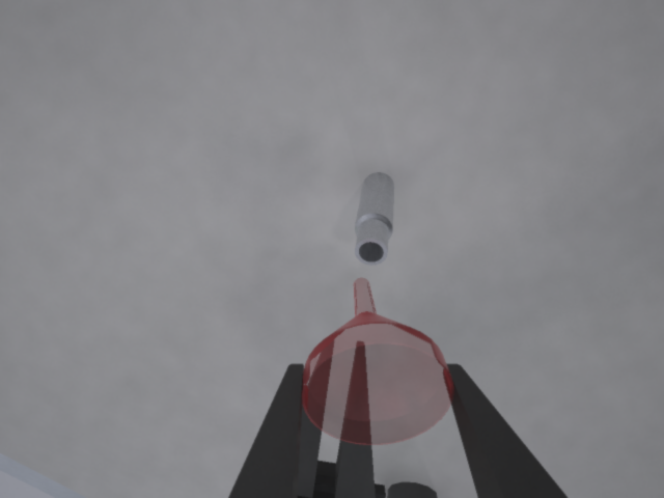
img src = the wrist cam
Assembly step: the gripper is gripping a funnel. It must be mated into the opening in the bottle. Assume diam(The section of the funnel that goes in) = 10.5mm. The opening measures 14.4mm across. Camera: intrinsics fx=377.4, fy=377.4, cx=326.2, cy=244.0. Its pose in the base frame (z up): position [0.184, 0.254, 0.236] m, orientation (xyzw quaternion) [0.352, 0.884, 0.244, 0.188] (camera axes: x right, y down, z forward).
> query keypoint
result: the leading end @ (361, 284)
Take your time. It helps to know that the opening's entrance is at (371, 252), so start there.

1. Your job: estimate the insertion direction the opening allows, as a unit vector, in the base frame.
[0.00, 0.00, -1.00]
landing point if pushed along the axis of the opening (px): (365, 255)
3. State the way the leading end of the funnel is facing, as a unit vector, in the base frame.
[0.18, -0.04, -0.98]
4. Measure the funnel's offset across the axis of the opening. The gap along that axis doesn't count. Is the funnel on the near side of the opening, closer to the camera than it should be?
No
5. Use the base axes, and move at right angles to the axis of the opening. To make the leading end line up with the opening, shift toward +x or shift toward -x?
-x
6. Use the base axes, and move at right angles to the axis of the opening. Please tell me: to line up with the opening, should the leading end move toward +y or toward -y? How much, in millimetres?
+y, 1 mm
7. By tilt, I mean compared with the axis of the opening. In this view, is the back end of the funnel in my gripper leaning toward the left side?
No
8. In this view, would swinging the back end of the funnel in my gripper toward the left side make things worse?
No
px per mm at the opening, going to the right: 1.7
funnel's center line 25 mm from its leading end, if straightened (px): (356, 318)
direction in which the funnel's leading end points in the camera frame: [0.00, -0.48, 0.88]
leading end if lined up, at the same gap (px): (367, 281)
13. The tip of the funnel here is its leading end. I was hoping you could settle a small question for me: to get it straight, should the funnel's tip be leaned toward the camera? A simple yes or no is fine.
Yes
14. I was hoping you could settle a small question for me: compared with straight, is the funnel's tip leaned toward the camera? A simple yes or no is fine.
No
